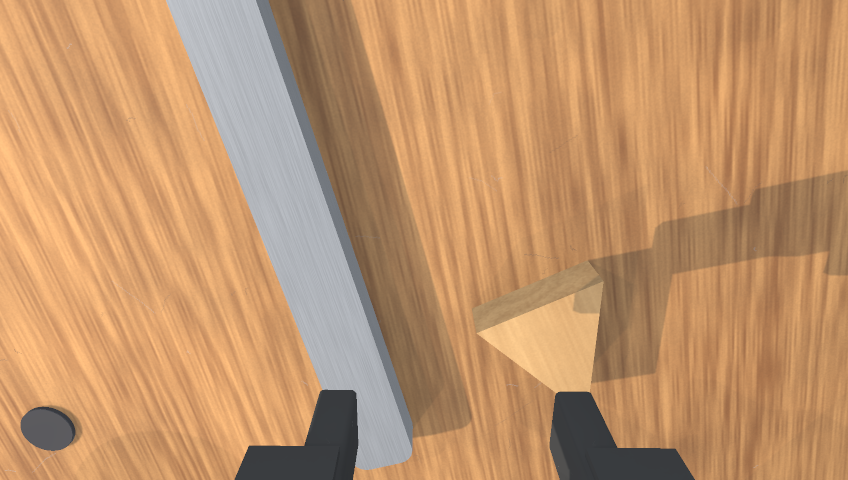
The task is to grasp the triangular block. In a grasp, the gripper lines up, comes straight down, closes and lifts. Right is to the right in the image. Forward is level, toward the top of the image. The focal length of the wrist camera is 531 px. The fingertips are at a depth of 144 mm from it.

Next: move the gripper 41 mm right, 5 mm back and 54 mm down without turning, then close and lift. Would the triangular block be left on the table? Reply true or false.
true
